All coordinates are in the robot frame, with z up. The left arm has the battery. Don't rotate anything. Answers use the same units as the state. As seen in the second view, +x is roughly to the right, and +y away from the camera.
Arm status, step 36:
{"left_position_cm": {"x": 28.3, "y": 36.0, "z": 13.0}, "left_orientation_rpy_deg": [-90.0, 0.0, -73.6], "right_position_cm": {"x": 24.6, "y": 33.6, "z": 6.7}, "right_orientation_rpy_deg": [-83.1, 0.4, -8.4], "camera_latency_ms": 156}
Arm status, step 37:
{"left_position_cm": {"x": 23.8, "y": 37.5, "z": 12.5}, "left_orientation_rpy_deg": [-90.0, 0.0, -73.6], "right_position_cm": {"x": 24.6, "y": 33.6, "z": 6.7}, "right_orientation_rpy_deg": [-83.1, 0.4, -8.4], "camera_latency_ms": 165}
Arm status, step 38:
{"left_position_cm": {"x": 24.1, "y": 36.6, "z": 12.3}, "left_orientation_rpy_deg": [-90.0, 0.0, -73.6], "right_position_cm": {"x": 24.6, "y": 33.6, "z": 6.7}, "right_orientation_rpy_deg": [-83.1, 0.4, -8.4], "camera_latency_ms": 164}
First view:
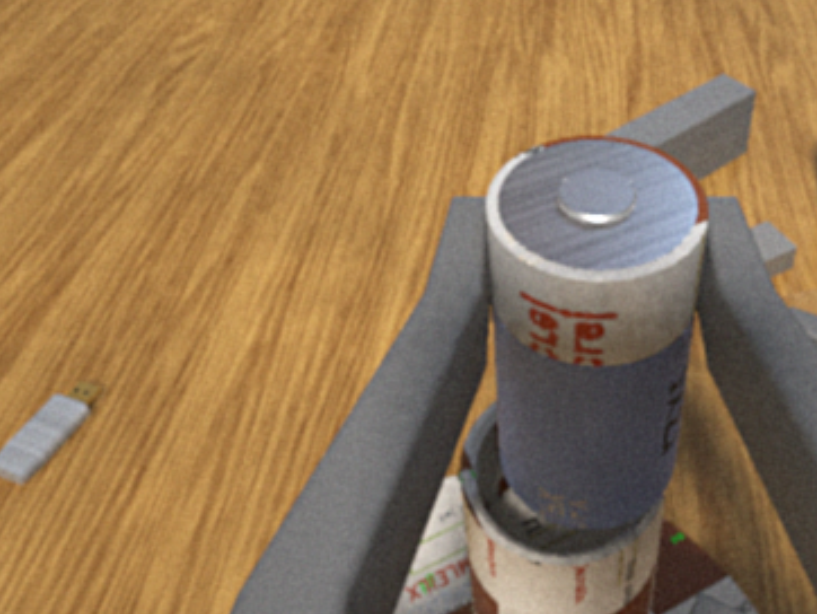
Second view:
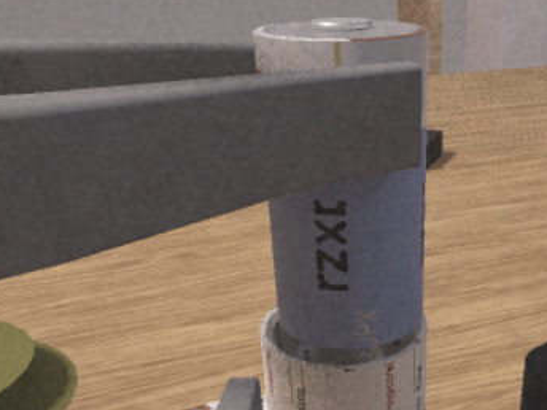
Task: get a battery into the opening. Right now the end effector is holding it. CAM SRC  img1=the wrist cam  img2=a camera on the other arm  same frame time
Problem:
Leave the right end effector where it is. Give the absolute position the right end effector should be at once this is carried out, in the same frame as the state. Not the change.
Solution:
{"x": 24.6, "y": 33.6, "z": 6.7}
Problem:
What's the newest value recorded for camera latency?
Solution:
164 ms
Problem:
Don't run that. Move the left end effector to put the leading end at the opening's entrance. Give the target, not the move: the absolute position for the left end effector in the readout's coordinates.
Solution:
{"x": 24.0, "y": 37.0, "z": 11.8}
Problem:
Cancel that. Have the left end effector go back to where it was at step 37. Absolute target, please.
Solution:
{"x": 23.8, "y": 37.5, "z": 12.5}
